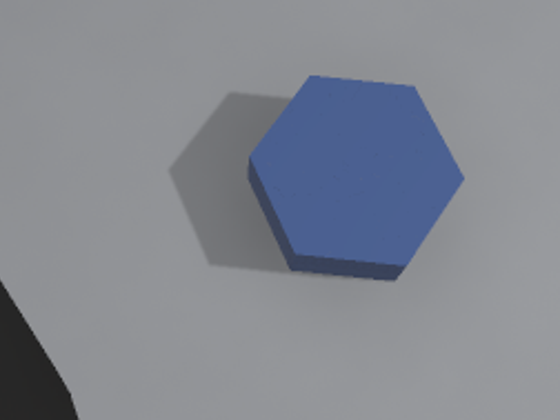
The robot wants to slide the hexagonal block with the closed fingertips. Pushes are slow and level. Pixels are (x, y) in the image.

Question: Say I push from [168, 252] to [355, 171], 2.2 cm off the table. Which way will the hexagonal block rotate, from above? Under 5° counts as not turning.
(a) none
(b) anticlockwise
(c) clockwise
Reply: a
